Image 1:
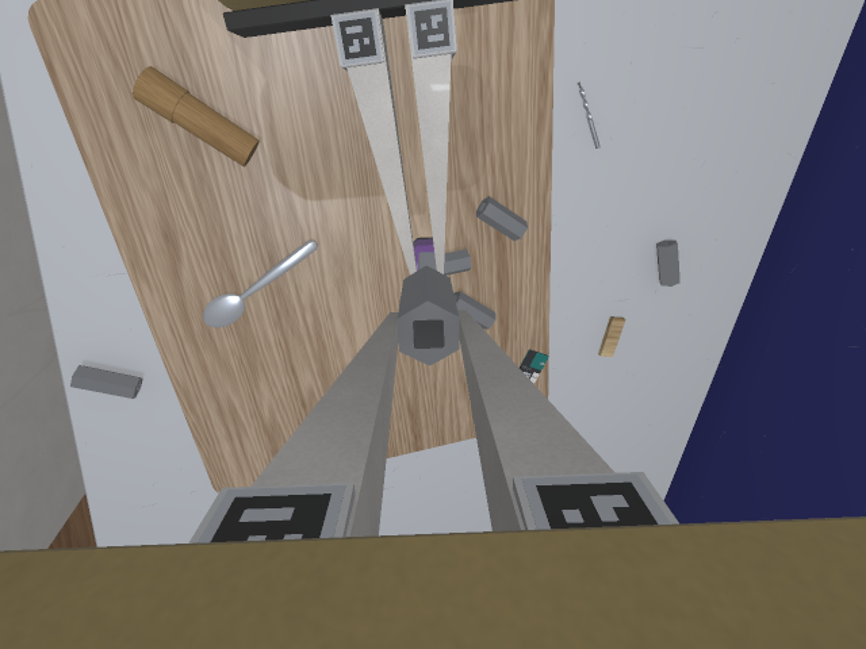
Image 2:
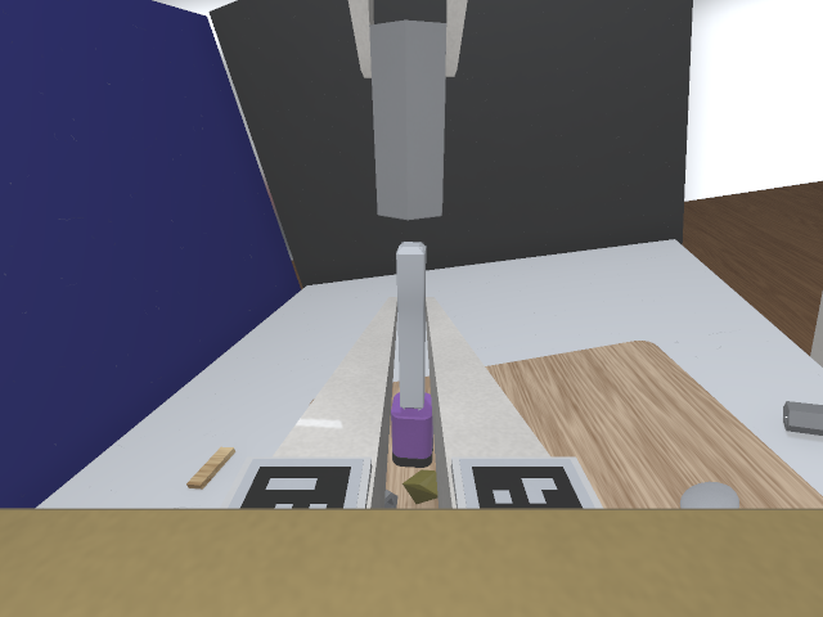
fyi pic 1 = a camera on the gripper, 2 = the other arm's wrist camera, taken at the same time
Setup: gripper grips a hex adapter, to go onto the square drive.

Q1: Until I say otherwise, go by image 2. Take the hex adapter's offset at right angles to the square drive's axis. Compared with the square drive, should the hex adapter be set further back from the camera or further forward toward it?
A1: Further back
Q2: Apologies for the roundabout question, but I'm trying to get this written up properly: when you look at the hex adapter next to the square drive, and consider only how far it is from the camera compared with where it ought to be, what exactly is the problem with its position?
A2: It's too close to the camera
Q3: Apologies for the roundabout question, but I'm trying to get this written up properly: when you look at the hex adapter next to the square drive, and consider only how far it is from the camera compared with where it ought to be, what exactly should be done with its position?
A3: Move it farther from the camera
